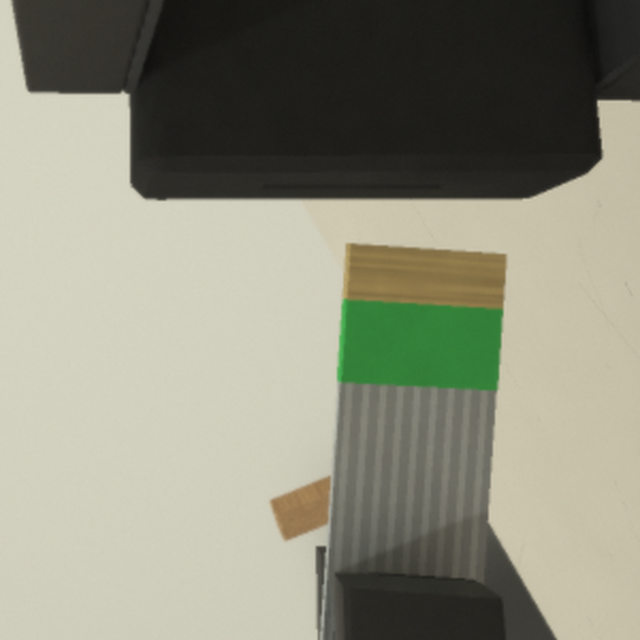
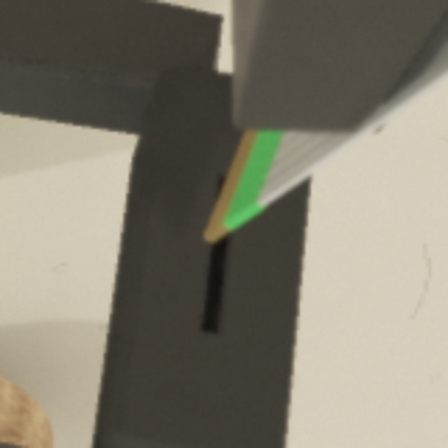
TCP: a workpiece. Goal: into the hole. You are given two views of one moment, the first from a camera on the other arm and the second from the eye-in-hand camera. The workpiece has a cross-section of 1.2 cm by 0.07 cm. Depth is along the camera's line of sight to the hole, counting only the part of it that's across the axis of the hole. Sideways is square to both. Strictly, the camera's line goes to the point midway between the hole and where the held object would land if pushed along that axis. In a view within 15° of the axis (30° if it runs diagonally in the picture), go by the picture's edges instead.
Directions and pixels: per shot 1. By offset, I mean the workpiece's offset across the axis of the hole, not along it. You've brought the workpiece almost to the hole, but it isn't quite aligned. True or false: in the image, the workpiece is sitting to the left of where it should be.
False

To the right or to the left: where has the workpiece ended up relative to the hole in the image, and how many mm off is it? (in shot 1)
To the right, 4.7 mm

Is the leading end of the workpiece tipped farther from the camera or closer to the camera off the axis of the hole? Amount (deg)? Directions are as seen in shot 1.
9° closer

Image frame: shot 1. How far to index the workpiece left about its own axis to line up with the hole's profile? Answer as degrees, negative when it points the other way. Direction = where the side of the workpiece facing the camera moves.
13

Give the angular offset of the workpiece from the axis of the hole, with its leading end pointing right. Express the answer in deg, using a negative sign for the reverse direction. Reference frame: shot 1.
7

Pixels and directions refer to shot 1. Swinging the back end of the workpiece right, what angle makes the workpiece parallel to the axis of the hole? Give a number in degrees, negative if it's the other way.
7
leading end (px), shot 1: [426, 248]
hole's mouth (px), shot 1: [353, 186]
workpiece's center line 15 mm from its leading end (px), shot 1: [412, 454]
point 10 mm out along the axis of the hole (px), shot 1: [360, 322]
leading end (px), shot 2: [236, 167]
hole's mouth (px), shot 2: [219, 251]
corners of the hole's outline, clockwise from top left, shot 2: [220, 173], [236, 175], [218, 332], [202, 329]
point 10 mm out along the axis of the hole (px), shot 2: [246, 203]
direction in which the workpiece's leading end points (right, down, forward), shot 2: [-0.12, 0.23, 0.97]
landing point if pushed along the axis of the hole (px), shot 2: [224, 191]
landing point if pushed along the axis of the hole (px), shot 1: [422, 186]
